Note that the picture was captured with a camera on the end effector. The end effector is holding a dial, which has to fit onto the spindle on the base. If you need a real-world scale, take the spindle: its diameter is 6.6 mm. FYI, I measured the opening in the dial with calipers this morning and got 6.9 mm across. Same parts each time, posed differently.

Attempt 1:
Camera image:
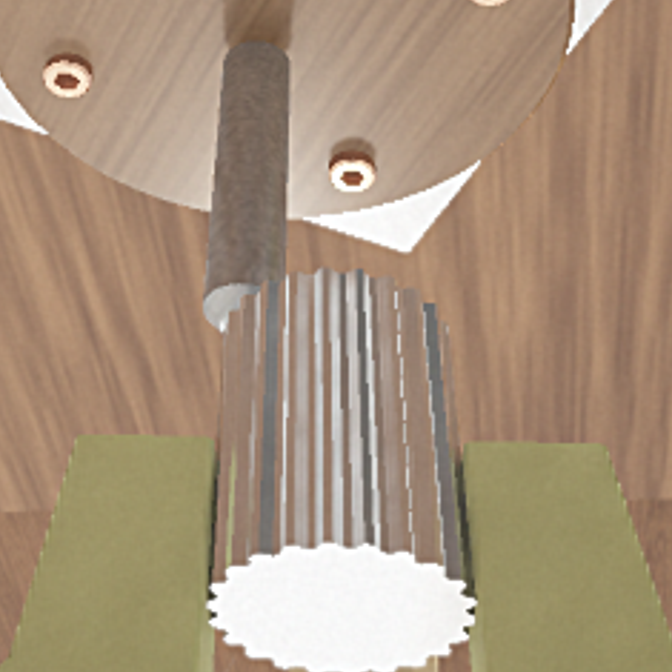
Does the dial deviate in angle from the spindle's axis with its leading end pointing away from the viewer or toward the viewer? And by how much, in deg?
toward, 1°
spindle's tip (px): (243, 327)
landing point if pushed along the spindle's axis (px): (336, 335)

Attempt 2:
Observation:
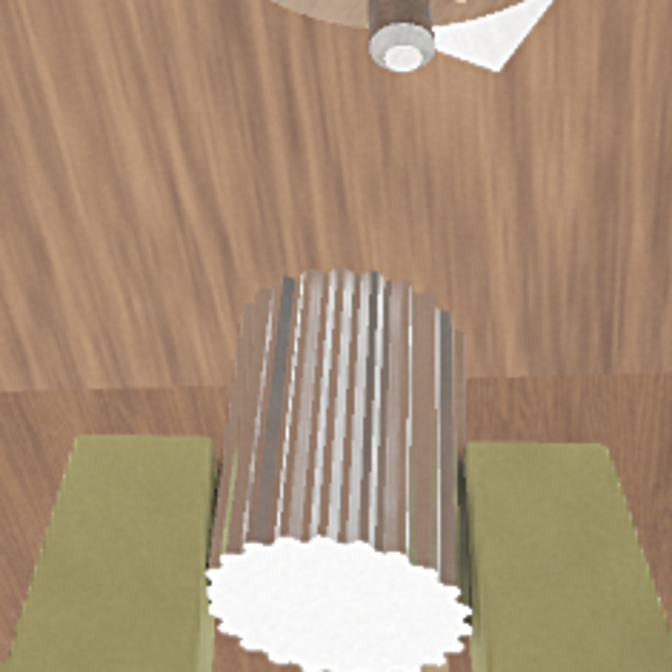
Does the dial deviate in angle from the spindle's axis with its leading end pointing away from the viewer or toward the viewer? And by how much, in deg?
away, 1°
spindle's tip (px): (403, 58)
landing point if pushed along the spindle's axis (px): (343, 55)

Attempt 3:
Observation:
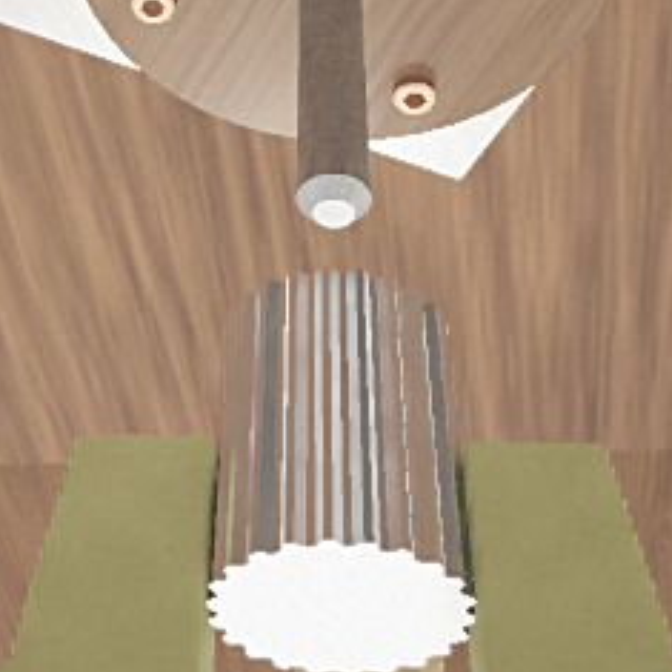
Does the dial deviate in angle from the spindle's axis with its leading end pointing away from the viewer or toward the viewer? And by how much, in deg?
0°
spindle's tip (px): (334, 213)
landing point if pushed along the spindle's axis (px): (334, 213)

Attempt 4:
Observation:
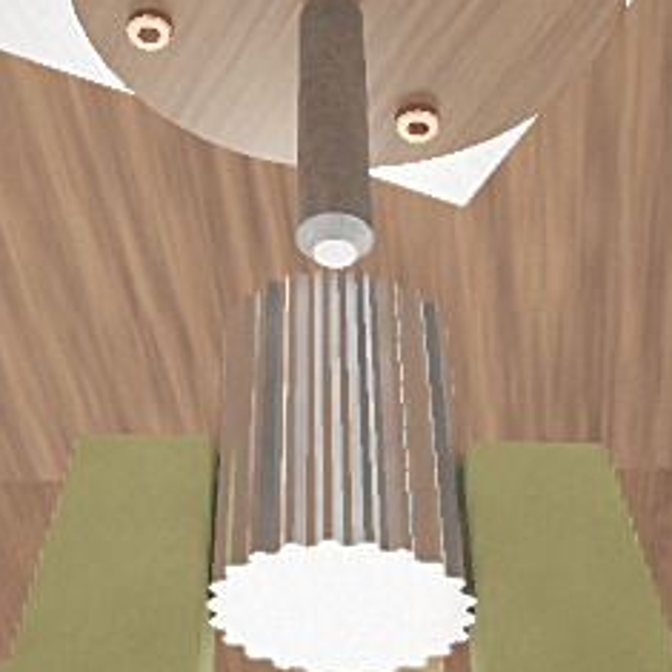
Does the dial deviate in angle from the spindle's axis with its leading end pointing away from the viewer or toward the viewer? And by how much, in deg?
0°
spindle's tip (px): (335, 253)
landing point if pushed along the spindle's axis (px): (334, 253)
